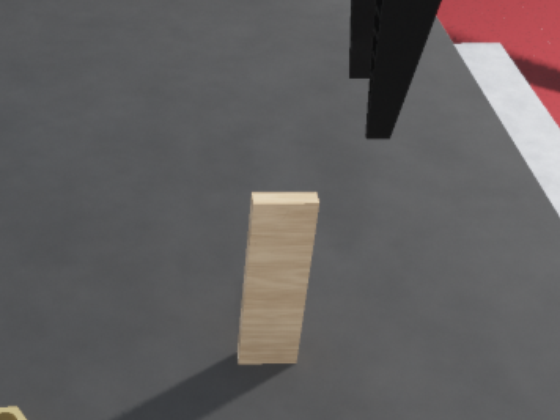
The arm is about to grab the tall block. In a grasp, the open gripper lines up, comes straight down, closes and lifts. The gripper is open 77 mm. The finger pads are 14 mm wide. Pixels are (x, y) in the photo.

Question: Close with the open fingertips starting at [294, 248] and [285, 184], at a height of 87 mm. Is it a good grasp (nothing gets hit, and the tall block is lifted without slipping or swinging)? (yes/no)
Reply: no
